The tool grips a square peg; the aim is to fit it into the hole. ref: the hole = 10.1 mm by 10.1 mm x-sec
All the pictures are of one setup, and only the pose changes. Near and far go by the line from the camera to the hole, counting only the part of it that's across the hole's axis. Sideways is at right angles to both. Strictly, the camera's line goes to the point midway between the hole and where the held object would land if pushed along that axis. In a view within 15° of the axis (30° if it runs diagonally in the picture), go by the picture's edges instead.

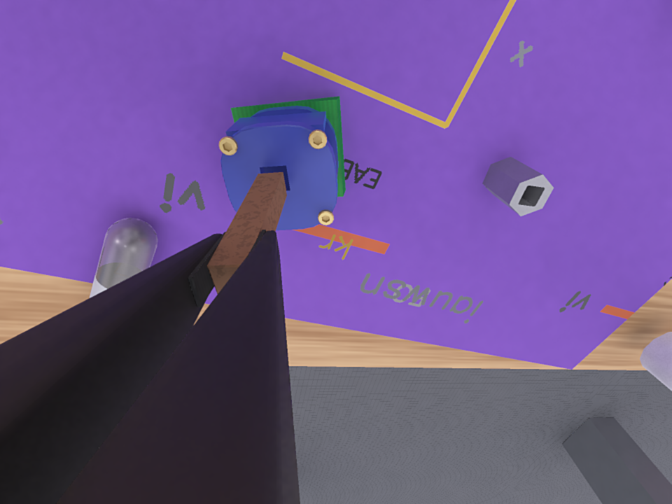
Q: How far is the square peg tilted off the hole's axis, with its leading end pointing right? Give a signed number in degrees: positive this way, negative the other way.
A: 0.0
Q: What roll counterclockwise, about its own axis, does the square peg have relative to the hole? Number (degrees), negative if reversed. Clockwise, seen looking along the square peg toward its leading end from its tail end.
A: 0.0
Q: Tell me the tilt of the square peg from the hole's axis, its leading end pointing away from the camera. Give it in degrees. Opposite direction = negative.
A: 0.0
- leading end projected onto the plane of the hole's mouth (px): [275, 179]
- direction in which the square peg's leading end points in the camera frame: [0.02, -0.57, 0.82]

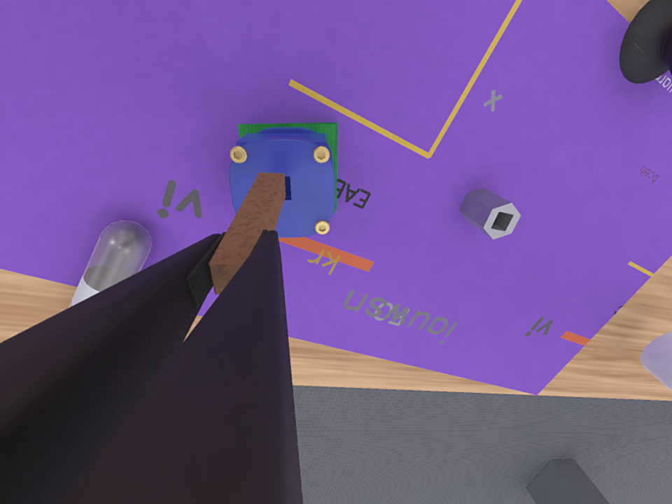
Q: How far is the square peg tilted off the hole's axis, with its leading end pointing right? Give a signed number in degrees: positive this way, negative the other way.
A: +0.1
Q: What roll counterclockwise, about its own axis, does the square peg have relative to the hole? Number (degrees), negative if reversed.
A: -1.7
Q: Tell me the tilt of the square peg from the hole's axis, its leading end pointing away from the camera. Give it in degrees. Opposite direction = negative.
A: -6.6
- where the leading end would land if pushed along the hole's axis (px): [277, 174]
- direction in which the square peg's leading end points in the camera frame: [0.02, -0.57, 0.82]

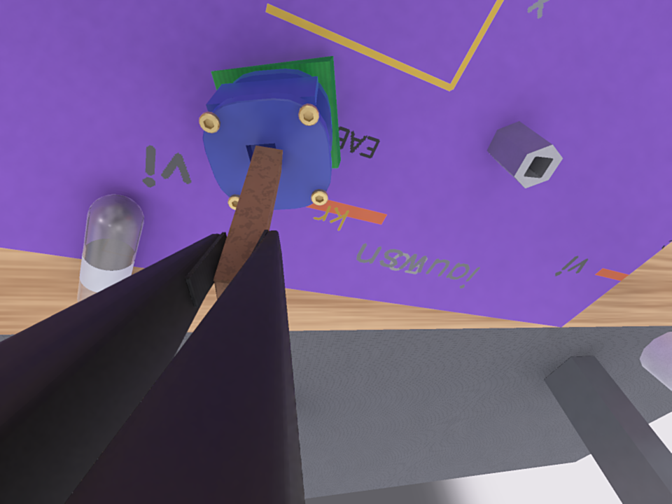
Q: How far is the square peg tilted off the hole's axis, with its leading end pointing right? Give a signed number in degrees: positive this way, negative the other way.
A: -1.6
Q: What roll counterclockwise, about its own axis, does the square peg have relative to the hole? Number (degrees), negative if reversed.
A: -14.6
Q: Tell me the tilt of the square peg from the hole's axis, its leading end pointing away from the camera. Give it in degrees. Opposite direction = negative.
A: -5.6
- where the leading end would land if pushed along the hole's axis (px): [269, 157]
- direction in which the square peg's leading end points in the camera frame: [0.02, -0.76, 0.65]

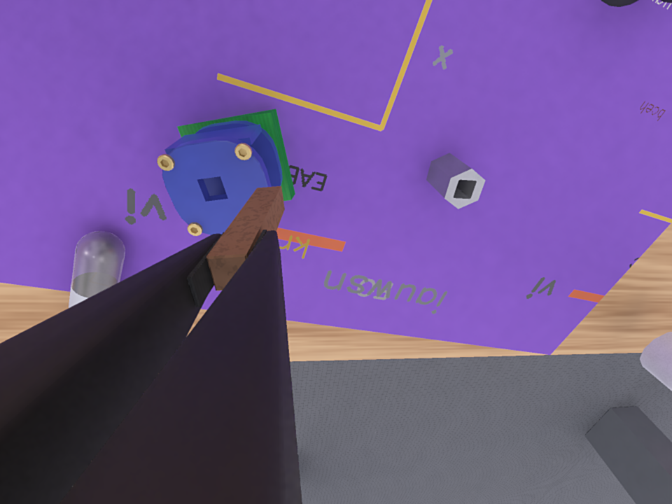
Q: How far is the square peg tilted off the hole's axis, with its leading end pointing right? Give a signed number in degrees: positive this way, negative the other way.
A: +3.5
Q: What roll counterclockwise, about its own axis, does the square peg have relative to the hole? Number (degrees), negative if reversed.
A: -3.7
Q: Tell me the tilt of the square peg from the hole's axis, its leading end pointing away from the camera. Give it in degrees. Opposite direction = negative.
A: +7.2
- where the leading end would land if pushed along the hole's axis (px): [277, 182]
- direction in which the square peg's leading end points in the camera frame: [-0.01, -0.45, 0.89]

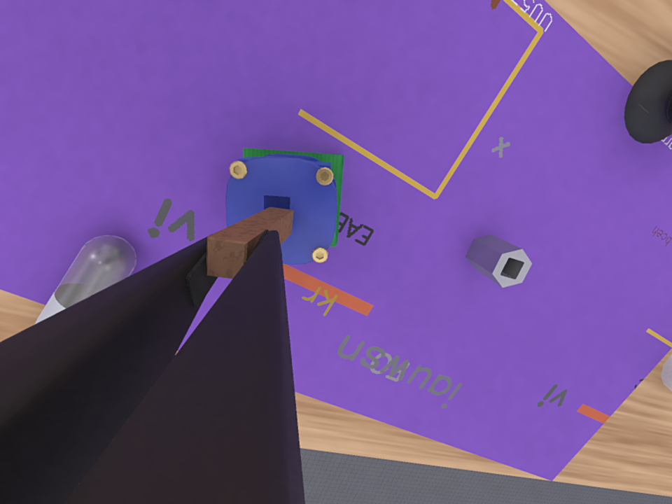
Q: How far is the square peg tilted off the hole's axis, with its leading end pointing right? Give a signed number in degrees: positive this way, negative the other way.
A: +3.8
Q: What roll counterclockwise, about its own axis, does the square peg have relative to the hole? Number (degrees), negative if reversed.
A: -3.1
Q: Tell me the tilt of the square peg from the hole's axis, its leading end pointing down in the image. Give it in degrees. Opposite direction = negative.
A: +4.1
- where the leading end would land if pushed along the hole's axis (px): [282, 218]
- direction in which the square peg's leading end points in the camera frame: [0.06, -0.25, 0.97]

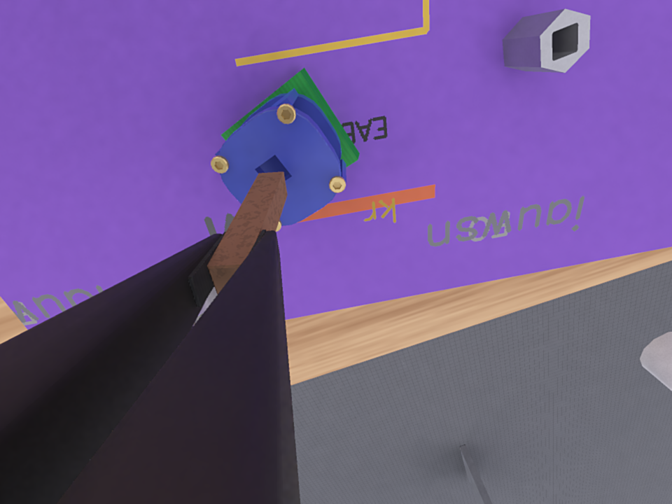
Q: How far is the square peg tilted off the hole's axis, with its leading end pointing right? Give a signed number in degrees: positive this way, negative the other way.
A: +0.1
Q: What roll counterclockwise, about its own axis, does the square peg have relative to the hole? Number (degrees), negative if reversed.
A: -30.0
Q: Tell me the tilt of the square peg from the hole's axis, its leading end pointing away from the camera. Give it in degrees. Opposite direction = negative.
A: -0.2
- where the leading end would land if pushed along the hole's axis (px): [276, 176]
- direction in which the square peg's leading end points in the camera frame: [0.02, -0.57, 0.82]

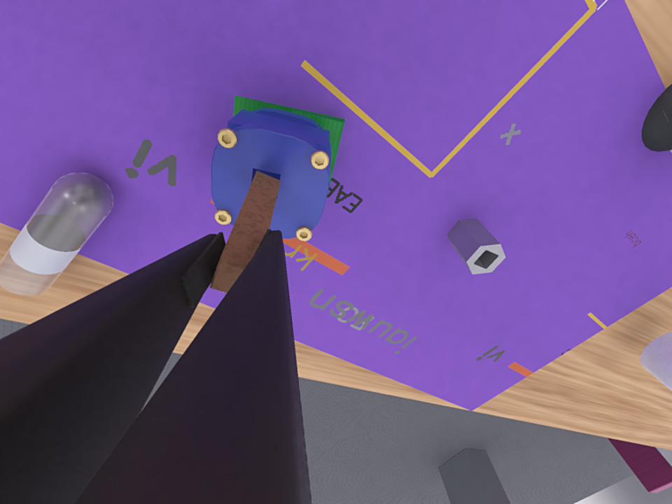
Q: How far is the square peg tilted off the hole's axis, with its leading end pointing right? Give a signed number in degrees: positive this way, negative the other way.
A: -2.8
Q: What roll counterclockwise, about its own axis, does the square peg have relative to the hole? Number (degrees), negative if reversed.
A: -12.5
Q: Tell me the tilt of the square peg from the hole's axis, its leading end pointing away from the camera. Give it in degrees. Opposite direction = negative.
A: +2.6
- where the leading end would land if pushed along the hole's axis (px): [265, 185]
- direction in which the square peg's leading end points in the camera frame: [-0.05, -0.55, 0.83]

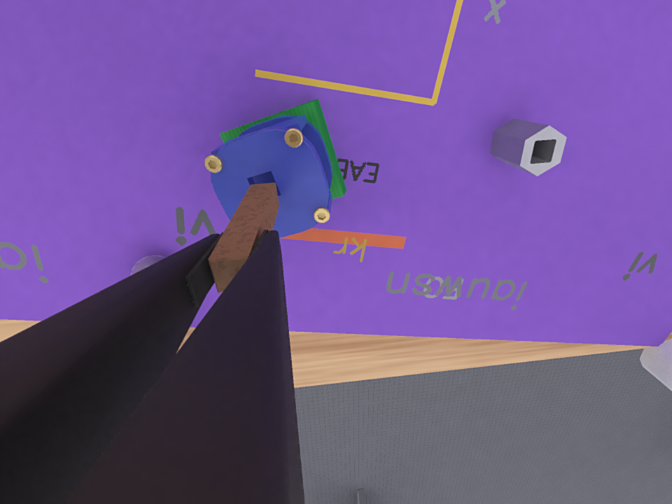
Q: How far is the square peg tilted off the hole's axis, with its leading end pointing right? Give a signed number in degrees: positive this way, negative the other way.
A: -5.1
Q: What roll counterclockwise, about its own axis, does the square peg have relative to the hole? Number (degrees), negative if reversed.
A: -13.2
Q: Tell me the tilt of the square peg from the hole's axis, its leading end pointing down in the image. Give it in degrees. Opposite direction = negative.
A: +1.9
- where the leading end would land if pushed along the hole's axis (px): [268, 190]
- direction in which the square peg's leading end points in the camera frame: [-0.05, -0.48, 0.88]
